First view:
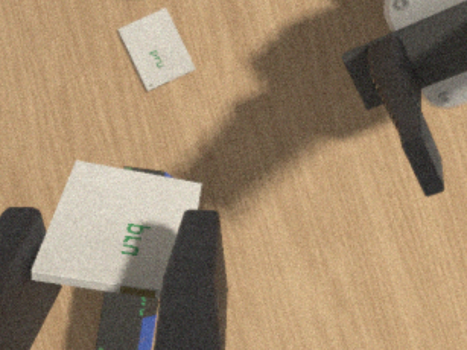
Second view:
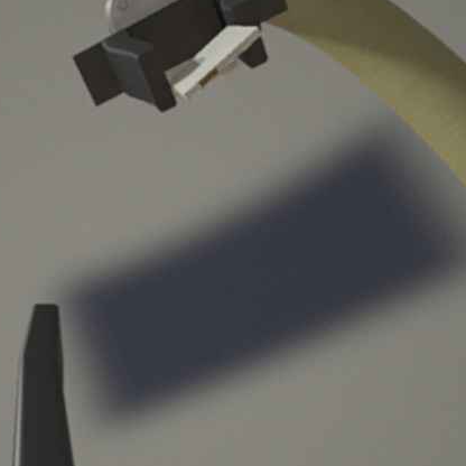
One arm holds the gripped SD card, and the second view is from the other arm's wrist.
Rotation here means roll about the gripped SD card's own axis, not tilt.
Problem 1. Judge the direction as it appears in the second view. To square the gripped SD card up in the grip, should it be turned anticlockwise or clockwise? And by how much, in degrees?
Clockwise, 16°
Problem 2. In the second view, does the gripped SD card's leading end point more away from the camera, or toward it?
Toward
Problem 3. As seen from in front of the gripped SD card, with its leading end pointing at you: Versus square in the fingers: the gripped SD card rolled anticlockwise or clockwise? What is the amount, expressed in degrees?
Anticlockwise, 16°
